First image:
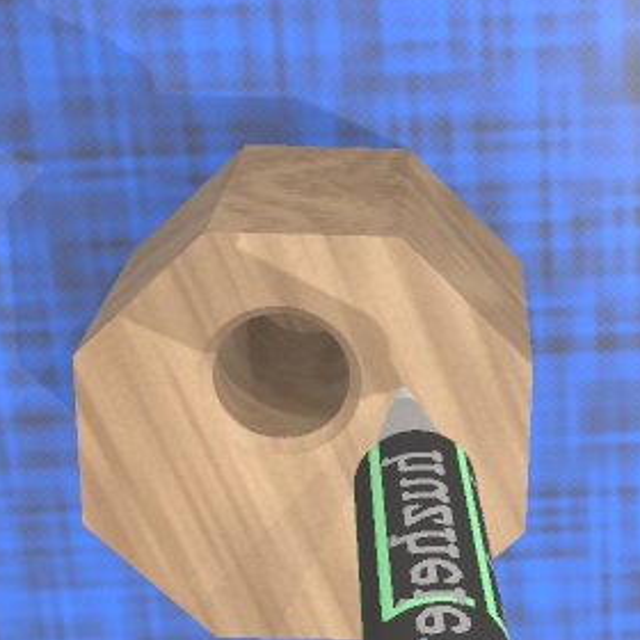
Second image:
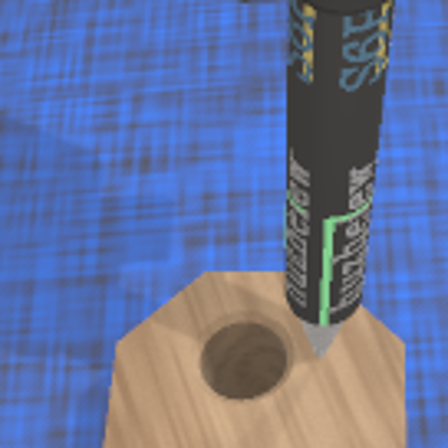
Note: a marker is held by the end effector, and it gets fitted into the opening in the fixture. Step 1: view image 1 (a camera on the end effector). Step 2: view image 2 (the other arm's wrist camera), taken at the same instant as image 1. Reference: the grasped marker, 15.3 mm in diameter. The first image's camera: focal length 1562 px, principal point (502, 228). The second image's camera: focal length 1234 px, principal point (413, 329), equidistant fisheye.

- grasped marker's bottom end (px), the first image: (402, 391)
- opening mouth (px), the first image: (279, 381)
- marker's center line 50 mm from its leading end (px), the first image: (427, 583)
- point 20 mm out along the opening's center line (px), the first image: (262, 447)
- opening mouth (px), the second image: (242, 356)
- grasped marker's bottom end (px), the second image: (320, 355)
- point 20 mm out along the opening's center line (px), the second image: (230, 311)
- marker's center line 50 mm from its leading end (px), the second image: (327, 230)
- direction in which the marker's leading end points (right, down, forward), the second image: [-0.09, 0.48, 0.87]
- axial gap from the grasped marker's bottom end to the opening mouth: 1 mm
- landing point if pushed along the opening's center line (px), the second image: (320, 358)
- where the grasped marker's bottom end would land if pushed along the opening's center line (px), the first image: (402, 387)

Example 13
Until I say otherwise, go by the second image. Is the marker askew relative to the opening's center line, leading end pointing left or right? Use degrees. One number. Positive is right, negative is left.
-5.2

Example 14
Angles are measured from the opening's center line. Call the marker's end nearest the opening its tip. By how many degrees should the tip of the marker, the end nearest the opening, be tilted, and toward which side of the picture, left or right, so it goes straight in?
5.2° to the right

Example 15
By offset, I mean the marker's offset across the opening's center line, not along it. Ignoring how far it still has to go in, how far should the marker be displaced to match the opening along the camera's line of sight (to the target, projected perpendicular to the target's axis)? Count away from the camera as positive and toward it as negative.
+4 mm

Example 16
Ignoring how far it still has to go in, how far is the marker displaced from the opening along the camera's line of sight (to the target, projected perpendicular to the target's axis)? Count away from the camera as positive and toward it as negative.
-4 mm

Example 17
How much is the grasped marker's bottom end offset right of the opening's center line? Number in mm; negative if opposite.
17

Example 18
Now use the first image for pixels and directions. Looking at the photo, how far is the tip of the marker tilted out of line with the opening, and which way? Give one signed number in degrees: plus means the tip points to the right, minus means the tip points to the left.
-5.3°

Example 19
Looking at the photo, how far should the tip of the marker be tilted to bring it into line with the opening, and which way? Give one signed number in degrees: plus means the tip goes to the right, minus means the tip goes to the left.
5.3°
